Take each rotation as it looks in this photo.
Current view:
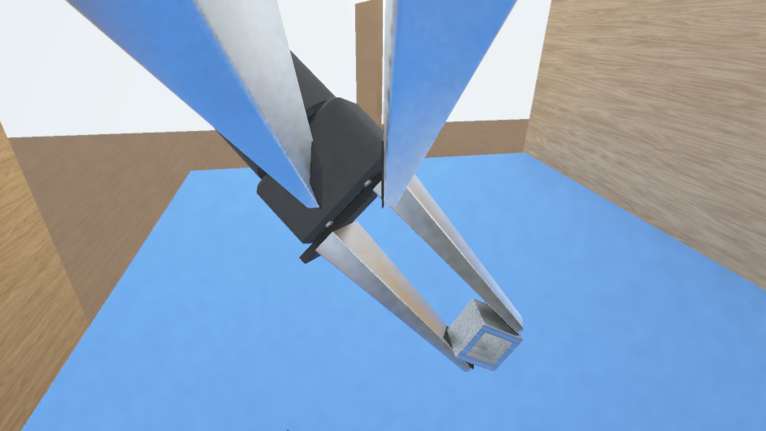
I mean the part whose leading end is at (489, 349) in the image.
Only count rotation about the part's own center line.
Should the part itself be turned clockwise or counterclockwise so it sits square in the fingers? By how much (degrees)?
14 degrees clockwise
